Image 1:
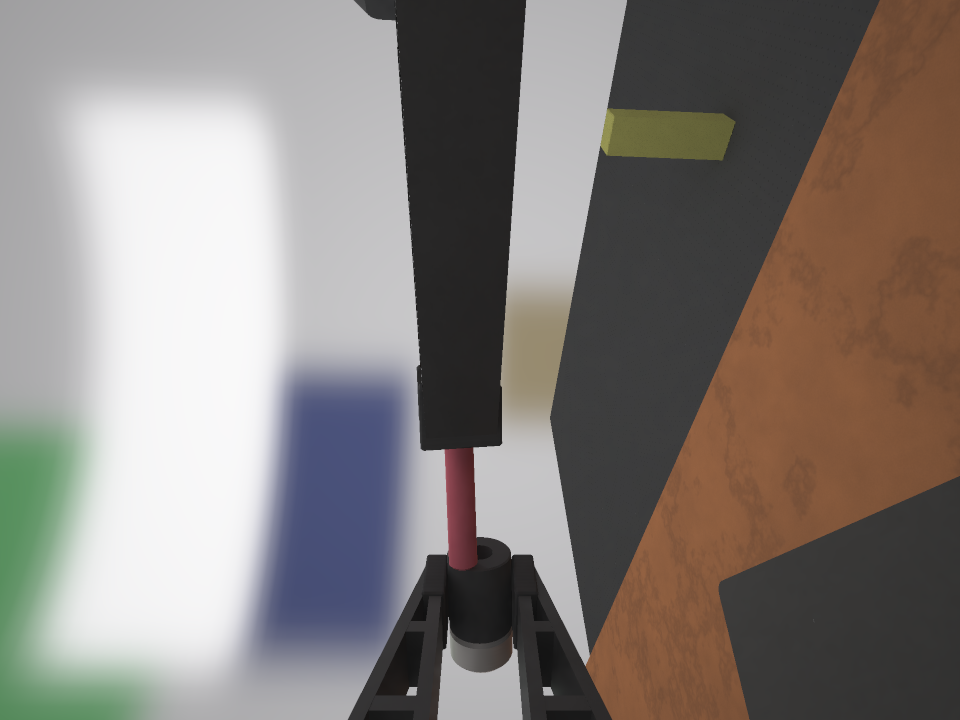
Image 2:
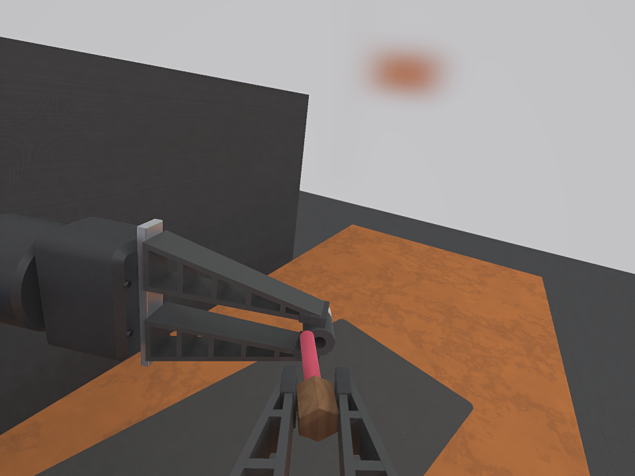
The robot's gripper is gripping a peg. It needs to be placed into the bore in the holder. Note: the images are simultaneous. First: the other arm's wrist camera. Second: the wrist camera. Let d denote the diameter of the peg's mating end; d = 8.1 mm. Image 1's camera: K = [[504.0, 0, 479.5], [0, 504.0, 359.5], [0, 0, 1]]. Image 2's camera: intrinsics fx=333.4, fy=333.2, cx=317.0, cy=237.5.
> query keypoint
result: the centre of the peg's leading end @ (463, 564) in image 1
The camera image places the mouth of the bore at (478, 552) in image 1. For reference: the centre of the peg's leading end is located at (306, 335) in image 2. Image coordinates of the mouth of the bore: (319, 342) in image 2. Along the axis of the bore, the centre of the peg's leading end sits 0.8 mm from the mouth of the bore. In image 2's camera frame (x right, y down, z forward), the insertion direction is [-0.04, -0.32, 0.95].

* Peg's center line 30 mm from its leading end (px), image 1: (459, 461)
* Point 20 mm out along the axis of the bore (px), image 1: (477, 488)
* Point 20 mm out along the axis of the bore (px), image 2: (320, 366)
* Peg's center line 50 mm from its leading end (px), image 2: (315, 403)
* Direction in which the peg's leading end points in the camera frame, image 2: [-0.11, -0.32, 0.94]
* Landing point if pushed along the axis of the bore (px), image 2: (306, 335)
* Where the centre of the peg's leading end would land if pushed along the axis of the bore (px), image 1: (463, 567)

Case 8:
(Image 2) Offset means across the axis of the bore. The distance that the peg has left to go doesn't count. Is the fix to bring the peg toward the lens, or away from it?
Away from the lens, 6 mm.

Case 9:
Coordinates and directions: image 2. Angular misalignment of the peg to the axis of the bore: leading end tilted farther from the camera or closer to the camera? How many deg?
0°

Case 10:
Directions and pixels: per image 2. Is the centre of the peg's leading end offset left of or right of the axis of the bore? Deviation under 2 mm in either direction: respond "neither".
Left

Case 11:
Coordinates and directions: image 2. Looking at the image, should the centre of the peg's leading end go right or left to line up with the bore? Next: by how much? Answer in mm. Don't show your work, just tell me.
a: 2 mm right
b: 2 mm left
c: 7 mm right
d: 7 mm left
c

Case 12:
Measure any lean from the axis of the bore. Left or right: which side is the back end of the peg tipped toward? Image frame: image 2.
Right

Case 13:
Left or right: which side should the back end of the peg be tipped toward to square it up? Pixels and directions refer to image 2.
Left
